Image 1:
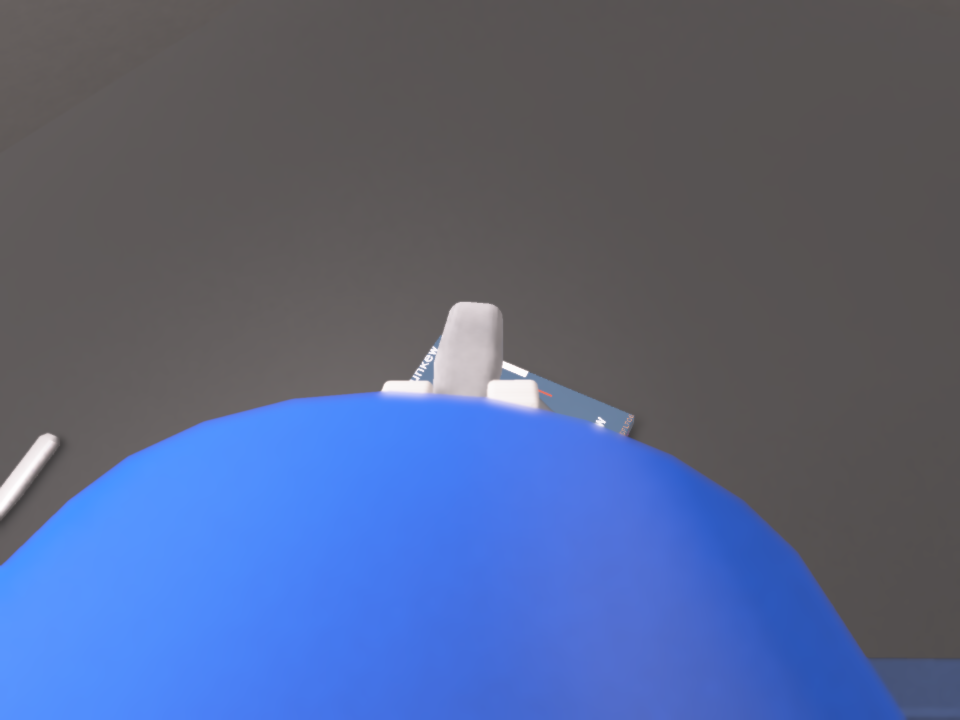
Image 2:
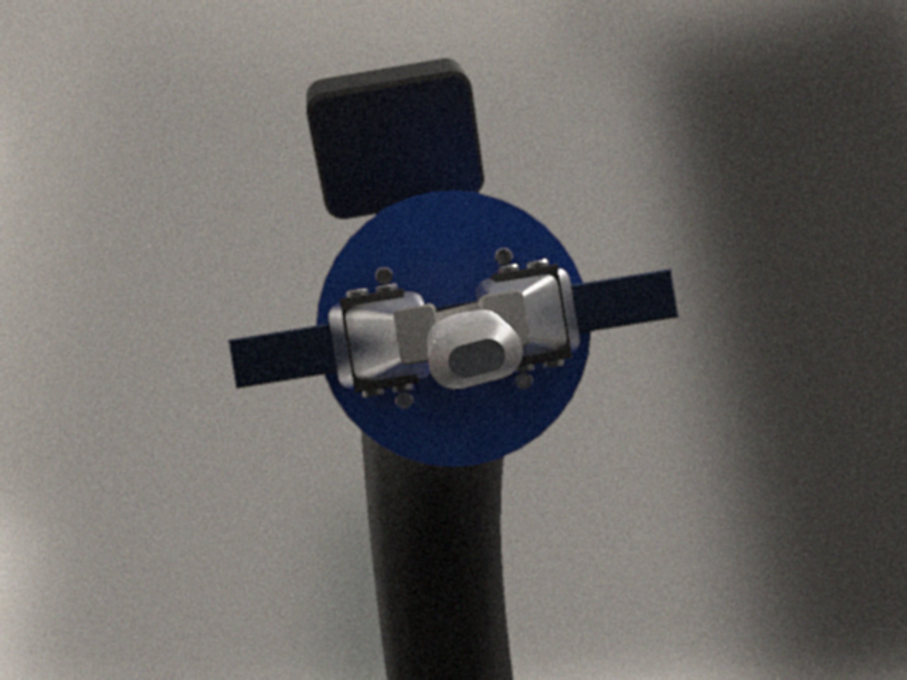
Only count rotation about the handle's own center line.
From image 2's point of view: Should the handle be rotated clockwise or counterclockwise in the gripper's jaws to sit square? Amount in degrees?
5 degrees clockwise
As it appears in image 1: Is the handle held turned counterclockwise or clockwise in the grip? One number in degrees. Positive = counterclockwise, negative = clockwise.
-5
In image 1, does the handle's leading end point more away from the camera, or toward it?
Away
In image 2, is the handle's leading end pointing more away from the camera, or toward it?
Toward
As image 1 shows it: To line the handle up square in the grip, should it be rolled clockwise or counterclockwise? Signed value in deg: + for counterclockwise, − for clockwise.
5
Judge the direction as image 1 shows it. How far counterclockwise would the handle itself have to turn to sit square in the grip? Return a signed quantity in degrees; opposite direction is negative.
5
